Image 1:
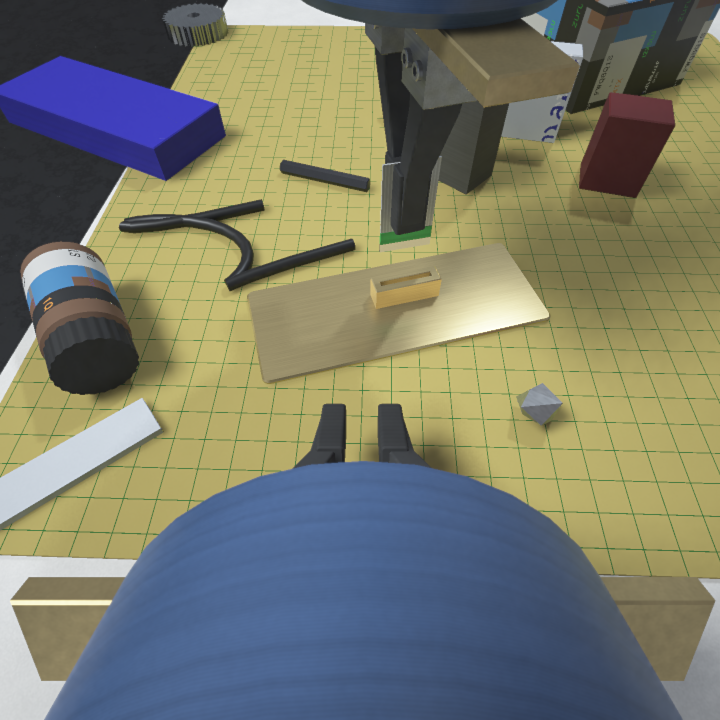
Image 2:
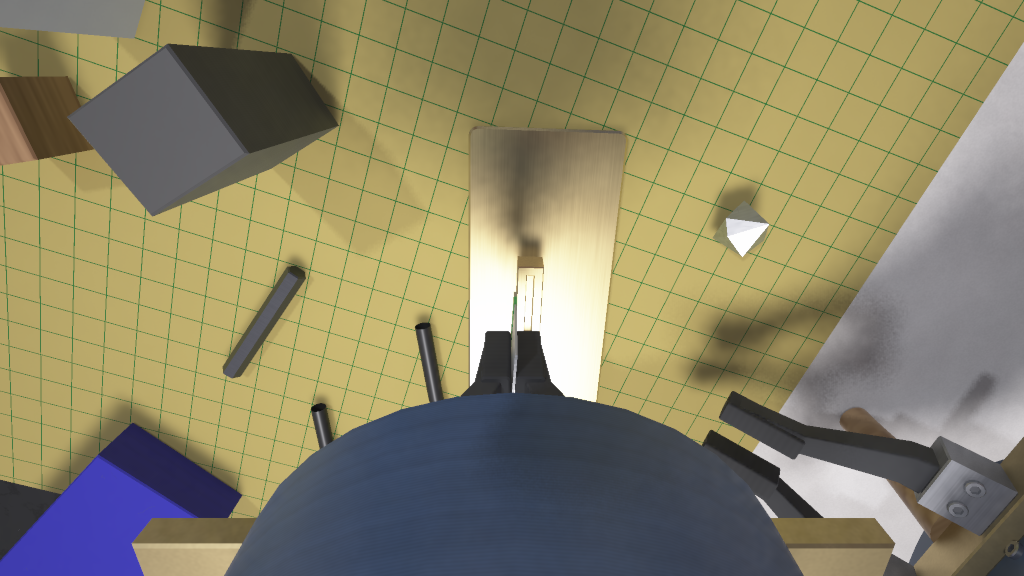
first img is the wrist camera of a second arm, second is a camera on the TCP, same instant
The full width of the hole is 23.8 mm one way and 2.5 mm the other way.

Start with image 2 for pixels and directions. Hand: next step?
Shift the grasped workpiece 5.7 mm right and 0.6 mm away from the camera. Then guide it straight in.
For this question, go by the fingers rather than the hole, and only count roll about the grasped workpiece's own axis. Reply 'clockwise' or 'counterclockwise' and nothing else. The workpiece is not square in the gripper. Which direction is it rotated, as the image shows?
clockwise
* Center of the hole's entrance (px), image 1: [406, 278]
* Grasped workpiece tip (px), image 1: [404, 247]
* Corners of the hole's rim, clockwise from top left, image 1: [380, 281], [430, 271], [432, 275], [381, 285]
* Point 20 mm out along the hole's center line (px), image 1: [409, 243]
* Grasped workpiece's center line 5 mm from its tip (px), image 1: [405, 238]
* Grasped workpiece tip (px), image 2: [513, 322]
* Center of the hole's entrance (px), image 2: [528, 306]
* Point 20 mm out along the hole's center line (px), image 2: [530, 333]
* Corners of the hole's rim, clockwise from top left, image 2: [527, 276], [534, 276], [530, 336], [524, 336]
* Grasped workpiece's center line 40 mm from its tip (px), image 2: [513, 390]
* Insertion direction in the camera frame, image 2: [0.00, -0.39, 0.92]
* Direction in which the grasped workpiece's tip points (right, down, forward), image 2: [0.00, -0.39, 0.92]
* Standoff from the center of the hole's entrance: 13.0 mm
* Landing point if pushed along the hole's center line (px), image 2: [512, 306]
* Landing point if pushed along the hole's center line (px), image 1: [402, 269]
